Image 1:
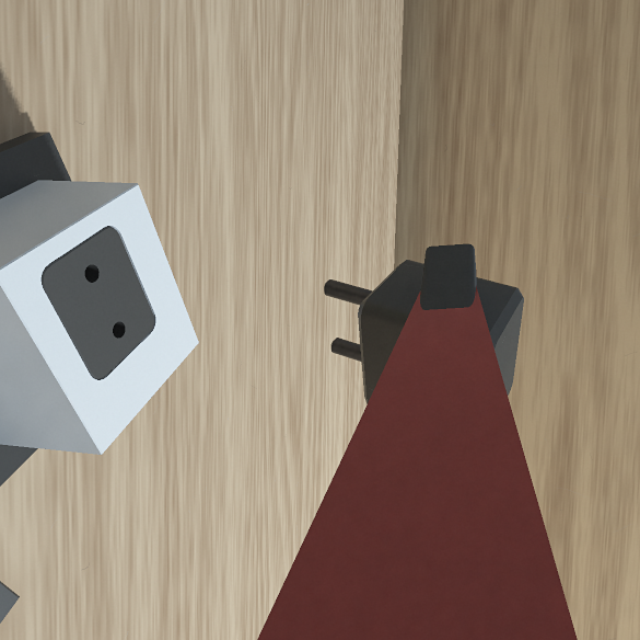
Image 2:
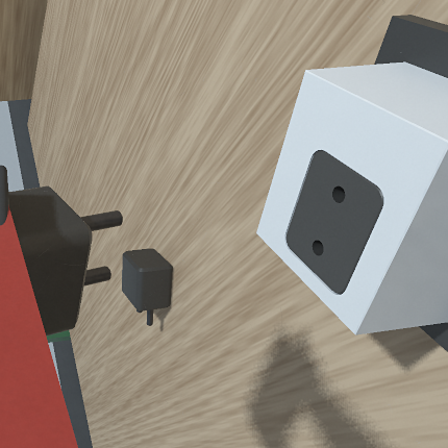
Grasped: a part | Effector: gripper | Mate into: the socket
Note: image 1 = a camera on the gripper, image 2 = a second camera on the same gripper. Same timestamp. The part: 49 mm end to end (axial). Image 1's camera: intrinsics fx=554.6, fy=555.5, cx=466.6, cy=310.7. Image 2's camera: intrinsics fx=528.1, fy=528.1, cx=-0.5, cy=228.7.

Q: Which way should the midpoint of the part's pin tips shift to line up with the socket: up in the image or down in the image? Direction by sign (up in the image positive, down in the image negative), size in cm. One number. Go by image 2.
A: 0.0
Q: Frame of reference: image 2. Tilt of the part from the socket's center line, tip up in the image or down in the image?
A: Up
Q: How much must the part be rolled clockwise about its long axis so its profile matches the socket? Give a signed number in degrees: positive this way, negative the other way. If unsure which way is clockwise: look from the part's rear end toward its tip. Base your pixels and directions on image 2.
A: 0
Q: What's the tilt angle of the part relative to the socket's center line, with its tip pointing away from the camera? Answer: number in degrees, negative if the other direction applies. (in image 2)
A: +14
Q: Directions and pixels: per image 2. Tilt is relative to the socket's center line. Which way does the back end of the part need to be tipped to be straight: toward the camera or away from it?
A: The back end needs to be tipped away from the camera.
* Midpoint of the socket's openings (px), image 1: x=106, y=302
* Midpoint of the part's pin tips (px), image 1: x=330, y=316
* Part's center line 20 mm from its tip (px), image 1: x=398, y=337
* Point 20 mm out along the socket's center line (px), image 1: x=171, y=306
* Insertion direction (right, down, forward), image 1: [-0.99, -0.06, 0.13]
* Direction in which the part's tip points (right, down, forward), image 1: [-0.93, -0.26, 0.27]
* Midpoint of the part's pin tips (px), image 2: x=113, y=246
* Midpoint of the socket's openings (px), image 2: x=327, y=222
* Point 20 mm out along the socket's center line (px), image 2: x=264, y=229
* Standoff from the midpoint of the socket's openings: 6.6 cm
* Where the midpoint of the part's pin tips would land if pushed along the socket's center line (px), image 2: x=327, y=222
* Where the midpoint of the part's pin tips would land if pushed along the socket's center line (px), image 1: x=106, y=302
